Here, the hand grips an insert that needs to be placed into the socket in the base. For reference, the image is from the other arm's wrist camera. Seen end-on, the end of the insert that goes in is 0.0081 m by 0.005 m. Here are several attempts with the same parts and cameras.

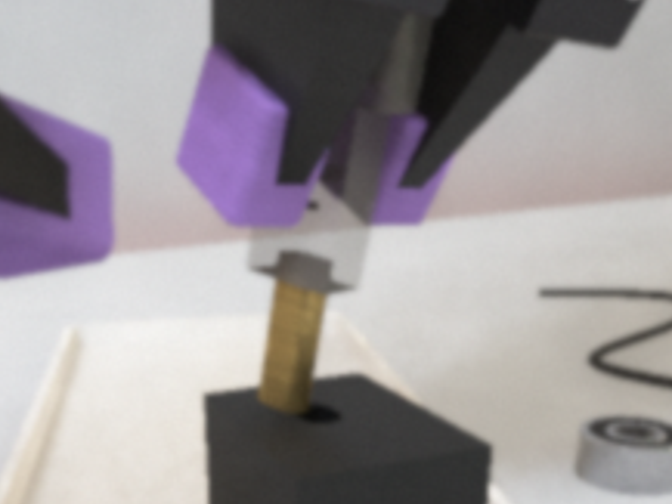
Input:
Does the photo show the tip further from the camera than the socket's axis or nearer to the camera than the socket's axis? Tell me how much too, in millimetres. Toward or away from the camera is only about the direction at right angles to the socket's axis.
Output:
Further, 0.1 mm
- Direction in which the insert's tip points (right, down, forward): [-0.12, 0.90, 0.43]

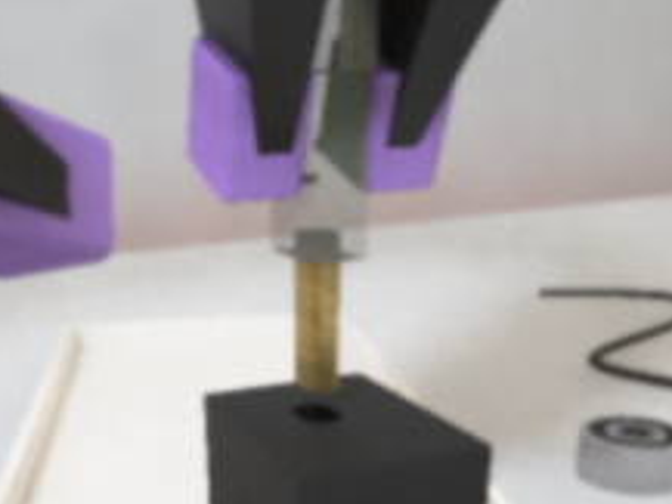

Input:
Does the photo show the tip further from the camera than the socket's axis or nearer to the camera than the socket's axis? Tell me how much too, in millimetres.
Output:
0.0 mm
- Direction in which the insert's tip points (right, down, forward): [0.03, 0.93, 0.37]

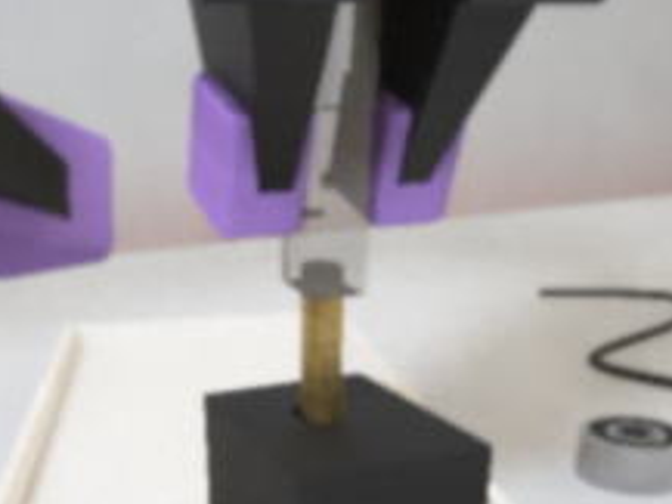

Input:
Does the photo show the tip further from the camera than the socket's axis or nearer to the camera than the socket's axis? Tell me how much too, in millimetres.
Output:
Nearer, 1.2 mm
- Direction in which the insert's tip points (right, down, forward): [0.03, 0.92, 0.38]

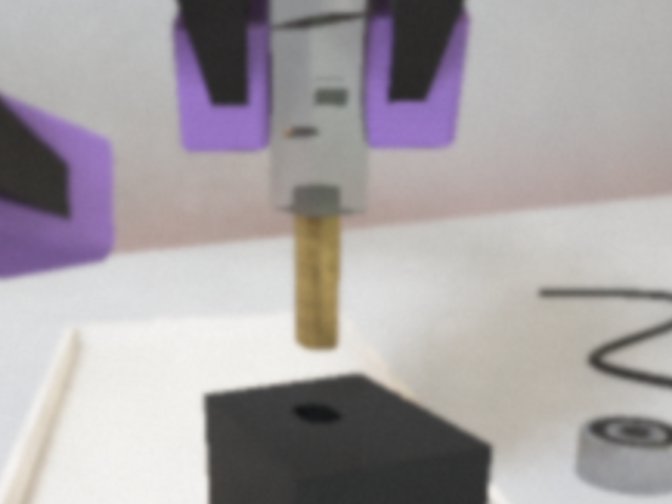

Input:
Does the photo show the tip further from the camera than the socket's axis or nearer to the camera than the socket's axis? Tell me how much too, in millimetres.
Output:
Further, 0.1 mm
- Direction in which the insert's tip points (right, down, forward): [0.03, 0.93, 0.37]

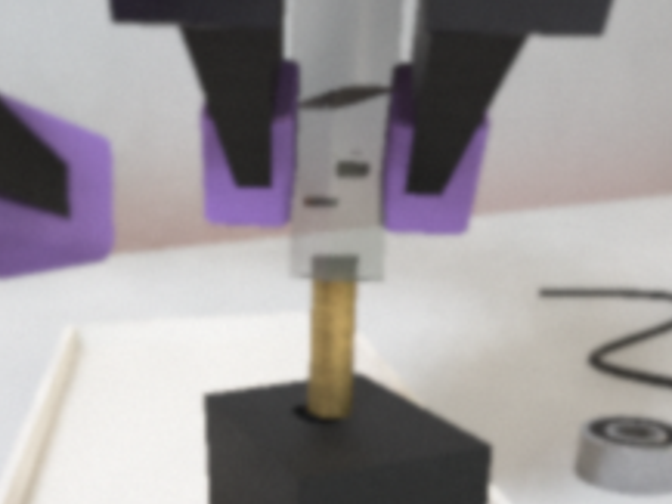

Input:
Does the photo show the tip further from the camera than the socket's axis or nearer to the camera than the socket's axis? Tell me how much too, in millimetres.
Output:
Nearer, 4.3 mm
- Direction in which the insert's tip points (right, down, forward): [-0.01, 0.97, 0.25]

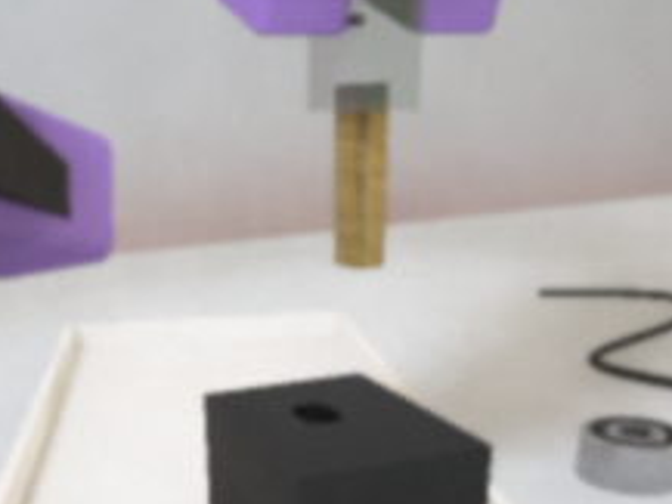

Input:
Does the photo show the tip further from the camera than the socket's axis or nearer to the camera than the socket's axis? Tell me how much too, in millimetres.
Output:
Nearer, 6.4 mm
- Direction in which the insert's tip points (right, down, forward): [0.03, 0.93, 0.37]

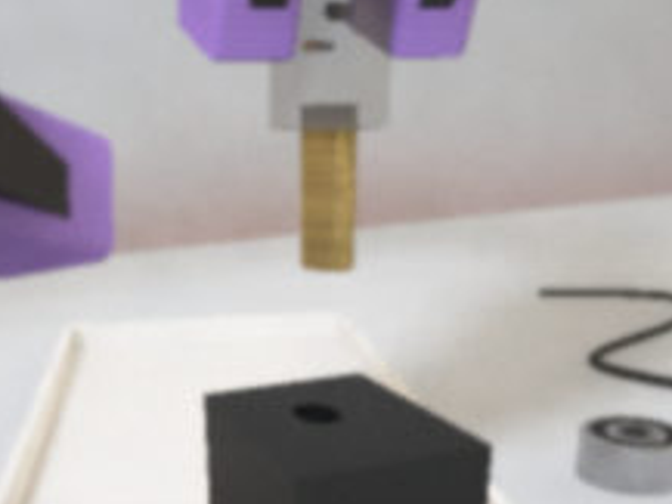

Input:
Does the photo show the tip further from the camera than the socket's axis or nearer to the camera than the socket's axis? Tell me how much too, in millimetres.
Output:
Further, 3.6 mm
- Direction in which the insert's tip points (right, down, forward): [0.03, 0.92, 0.38]

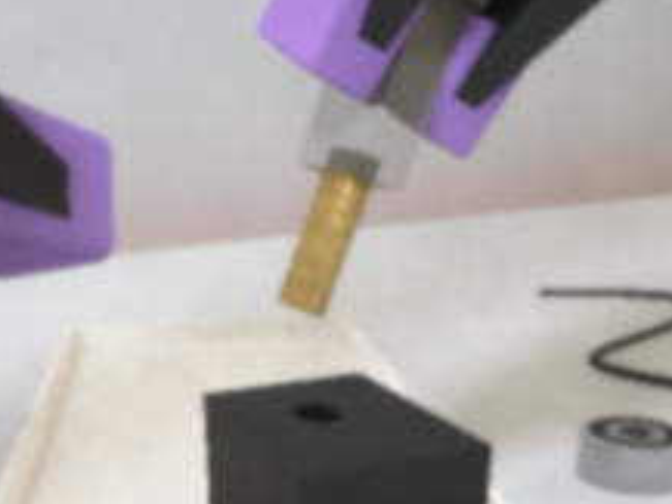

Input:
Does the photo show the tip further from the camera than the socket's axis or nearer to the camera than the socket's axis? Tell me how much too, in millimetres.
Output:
Nearer, 2.5 mm
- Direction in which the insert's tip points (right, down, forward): [-0.33, 0.92, 0.19]
